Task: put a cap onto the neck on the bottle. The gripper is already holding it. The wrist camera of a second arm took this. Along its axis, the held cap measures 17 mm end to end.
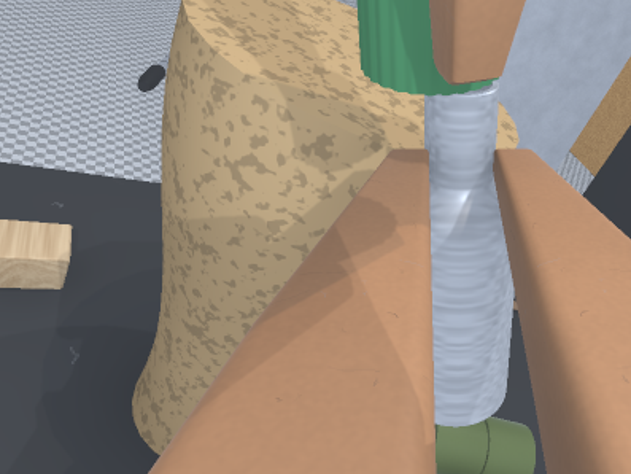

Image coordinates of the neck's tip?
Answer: (462, 83)
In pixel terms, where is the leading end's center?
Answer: (432, 64)
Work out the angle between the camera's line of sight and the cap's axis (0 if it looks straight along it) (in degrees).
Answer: 66.8 deg
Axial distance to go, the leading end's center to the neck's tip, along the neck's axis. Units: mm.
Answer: 9 mm
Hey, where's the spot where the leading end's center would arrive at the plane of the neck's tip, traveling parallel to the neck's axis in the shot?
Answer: (431, 131)
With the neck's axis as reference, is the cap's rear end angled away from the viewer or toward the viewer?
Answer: Toward
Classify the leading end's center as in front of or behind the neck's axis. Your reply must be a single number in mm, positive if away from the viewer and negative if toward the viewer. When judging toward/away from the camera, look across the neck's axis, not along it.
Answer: -21
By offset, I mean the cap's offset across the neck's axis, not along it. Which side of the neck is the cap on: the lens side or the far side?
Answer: the lens side
